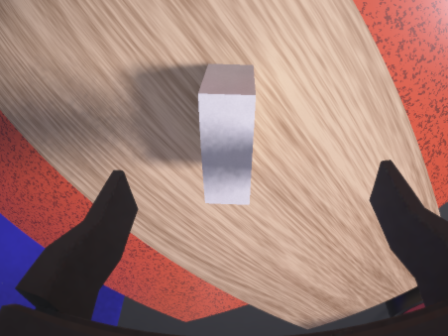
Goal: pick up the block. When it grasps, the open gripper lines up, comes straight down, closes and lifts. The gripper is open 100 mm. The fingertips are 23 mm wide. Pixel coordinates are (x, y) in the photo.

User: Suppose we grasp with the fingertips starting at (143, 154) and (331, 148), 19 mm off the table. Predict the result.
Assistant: It's held firmly, and lifts cleanly.
